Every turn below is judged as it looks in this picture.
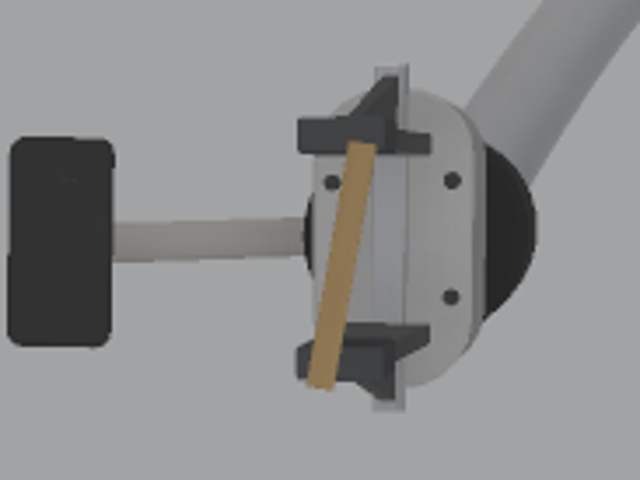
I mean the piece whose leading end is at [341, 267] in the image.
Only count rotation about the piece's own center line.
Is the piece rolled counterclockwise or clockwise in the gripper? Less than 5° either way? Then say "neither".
Clockwise
